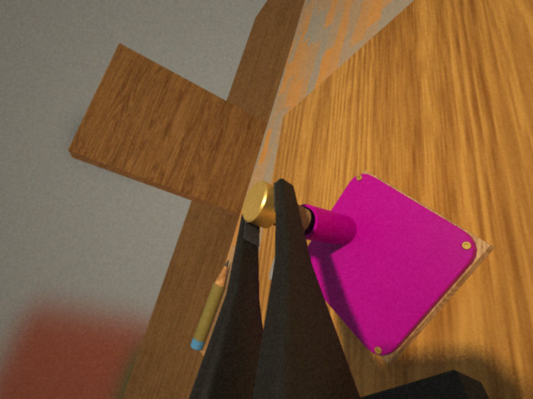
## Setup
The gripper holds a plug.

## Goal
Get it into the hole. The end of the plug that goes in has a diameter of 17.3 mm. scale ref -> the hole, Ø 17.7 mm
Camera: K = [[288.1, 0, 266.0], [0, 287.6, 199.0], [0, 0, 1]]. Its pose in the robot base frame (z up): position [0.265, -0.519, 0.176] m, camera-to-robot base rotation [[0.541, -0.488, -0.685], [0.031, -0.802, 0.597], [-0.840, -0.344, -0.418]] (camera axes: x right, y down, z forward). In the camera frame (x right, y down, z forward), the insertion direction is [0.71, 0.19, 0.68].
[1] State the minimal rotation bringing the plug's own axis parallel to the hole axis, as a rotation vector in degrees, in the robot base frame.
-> [15, 8, 0]
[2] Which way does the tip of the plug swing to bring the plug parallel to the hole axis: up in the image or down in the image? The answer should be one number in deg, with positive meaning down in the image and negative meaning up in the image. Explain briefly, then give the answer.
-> Tip at (302, 220)
30 mm back along its center line: (261, 203)
If it were straight, that would be at (267, 213)
The difference has a component of 8.0 px up in the image
At about 1.85 px/mm, that's 8.0 / 1.85 = 4.3 mm
Its rear end leans asin(4.3 / 30) = 8° that way, so its tip points down in the image
Answer: -8
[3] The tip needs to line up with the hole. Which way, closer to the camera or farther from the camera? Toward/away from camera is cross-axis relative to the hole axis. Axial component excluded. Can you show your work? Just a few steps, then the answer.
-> Tip at (302, 220), hole at (303, 221)
Gap along the axis ≈ 2.3 mm
Pushed straight in, it lands at (304, 221)
Its miss has a component of 1.6 px closer to the camera
Scale that way ≈ 1.29 px/mm
Offset = 1.6 / 1.29 = 1.2 mm
Answer: farther
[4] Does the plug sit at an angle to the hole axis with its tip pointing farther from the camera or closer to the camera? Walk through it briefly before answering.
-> Tip at (302, 220)
30 mm back along its center line: (261, 203)
If it were straight, that would be at (267, 213)
The difference has a component of 9.5 px farther from the camera
At about 1.25 px/mm, that's 9.5 / 1.25 = 7.6 mm
Its rear end leans asin(7.6 / 30) = 15° that way, so its tip points closer to the camera
Answer: closer
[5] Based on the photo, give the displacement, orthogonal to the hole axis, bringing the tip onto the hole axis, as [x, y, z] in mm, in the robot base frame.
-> [-1.1, 0.5, 0.3]
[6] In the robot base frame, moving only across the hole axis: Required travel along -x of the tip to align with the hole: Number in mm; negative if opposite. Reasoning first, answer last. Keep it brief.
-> Move down in the image ≈ 0.2 mm, along [-0.56, -0.82, -0.14]
Move farther from the camera ≈ 1.2 mm, along [-0.81, 0.51, 0.29]
x: 0.2 × -0.56 + 1.2 × -0.81 = -1.1 mm
Answer: 1.1
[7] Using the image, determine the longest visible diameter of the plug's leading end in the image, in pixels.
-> 25 px
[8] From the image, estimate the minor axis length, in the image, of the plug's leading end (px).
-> 14 px
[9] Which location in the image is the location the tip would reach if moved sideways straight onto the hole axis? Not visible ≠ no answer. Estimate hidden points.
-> (300, 220)
